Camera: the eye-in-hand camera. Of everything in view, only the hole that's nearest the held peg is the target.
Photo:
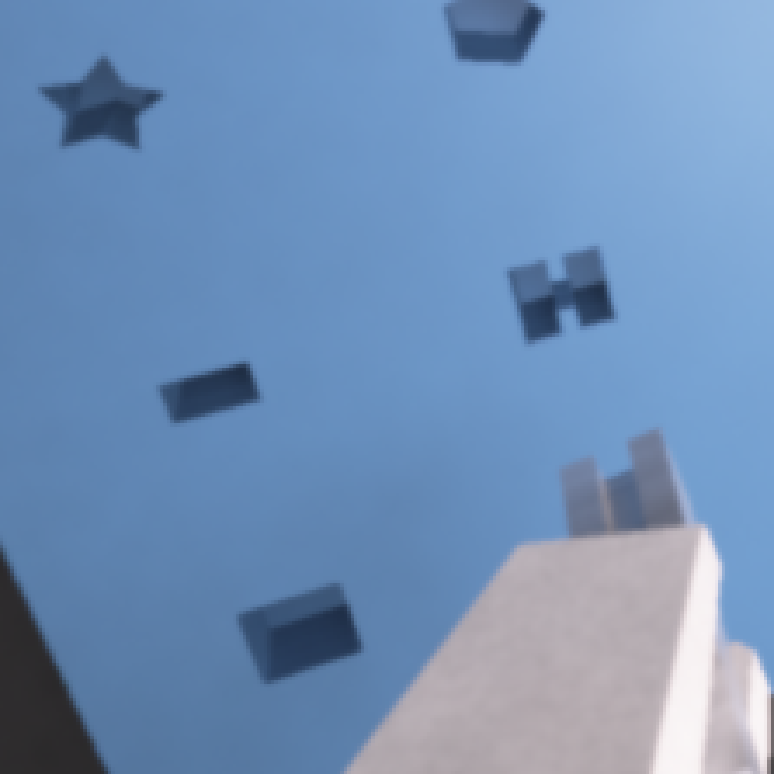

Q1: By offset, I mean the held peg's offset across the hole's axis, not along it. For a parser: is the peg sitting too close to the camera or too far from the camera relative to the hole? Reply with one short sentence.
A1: It is too close to the camera.
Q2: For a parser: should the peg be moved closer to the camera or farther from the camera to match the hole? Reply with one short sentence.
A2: It should be moved farther from the camera.
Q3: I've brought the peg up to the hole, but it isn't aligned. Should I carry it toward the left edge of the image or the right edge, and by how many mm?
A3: The left edge, 2.1 mm
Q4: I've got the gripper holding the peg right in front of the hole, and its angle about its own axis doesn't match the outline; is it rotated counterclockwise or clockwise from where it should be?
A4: It's rotated 6° counterclockwise from where it should be.
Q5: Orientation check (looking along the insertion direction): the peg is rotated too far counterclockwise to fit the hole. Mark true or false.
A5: True
